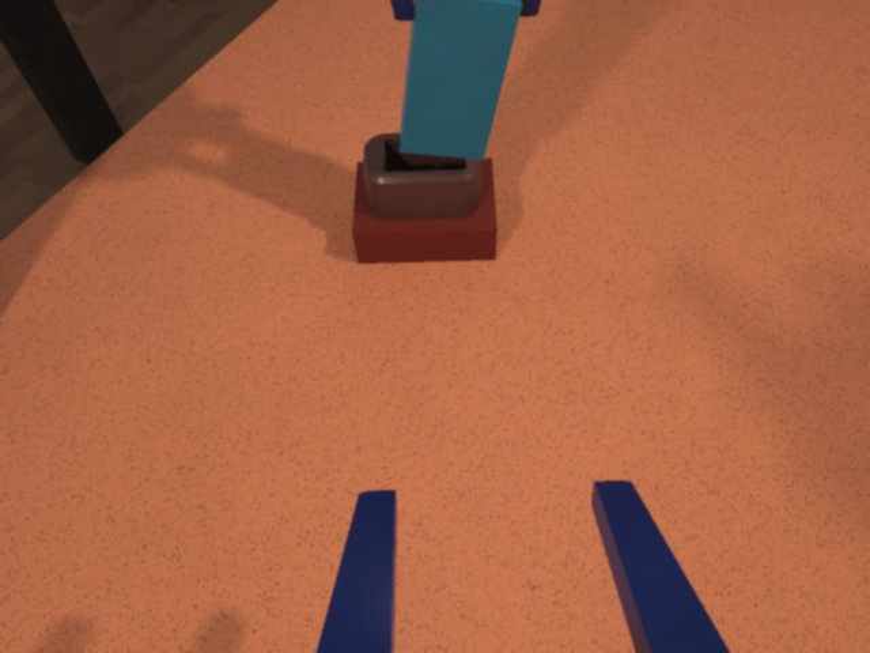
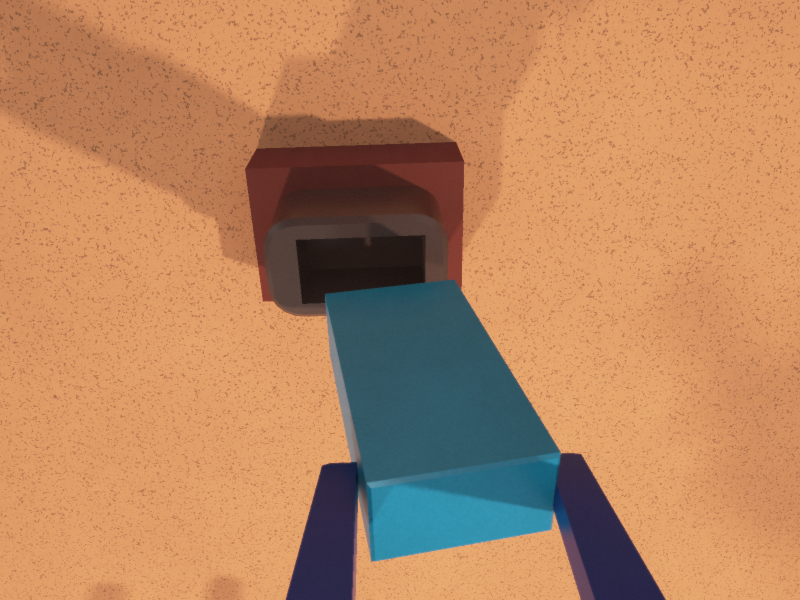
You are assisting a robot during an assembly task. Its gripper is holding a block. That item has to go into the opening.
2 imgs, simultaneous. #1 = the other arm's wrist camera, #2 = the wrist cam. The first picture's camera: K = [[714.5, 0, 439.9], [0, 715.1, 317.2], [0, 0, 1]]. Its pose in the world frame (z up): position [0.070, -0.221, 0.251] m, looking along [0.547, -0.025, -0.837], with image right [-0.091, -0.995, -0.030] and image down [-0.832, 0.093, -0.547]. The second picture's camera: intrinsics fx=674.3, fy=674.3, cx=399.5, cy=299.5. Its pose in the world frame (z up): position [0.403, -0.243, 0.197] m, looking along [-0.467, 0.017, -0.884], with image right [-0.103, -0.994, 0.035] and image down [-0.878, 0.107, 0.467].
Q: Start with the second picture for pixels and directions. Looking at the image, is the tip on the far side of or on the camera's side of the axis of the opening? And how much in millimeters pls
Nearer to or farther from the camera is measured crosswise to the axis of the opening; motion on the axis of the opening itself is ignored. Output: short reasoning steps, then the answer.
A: The second picture: tip at (391, 316), opening at (362, 270)
The first picture: tip at (441, 141), opening at (424, 154)
Let g be the gap along the axis, d the offset away from the second picture's camera, and s the offset to the right in the second picture
s ≈ 8.3 mm
In the second picture it looks 13.0 mm out along the axis: 0.43 g + 0.9 d - 0.04 s = 13.0
In the first picture it looks 5.3 mm out along the axis: 0.72 g - 0.69 d - 0.05 s = 5.3
Solving: g = 15.2 mm, d = 7.6 mm
So: Far side, 7.6 mm
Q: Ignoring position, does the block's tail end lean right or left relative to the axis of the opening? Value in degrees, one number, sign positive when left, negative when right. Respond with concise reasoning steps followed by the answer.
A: Tip at (391, 316)
50 mm back along its center line: (432, 424)
If it were straight, that would be at (396, 427)
The difference has a component of 36.4 px right
At about 4.51 px/mm, that's 36.4 / 4.51 = 8.1 mm
Its tail end leans asin(8.1 / 50) = 9° that way, so its tip points left
So: -9
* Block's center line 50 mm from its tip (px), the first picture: (458, 44)
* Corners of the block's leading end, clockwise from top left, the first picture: (402, 122), (479, 130), (481, 159), (401, 152)
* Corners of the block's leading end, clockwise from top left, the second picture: (327, 294), (451, 280), (450, 336), (332, 351)
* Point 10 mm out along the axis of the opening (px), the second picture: (361, 285)
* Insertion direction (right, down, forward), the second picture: [-0.03, -0.47, 0.88]
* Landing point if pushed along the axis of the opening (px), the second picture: (390, 292)
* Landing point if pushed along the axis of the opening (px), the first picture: (442, 165)
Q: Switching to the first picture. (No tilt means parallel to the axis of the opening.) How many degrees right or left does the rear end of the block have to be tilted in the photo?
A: 9° left.
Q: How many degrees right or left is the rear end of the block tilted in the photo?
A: 9° right.
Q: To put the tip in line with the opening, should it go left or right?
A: Left
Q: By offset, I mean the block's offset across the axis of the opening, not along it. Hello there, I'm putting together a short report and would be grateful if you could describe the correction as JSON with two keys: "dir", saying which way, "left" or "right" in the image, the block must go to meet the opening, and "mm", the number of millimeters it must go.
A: {"dir": "left", "mm": 7.9}
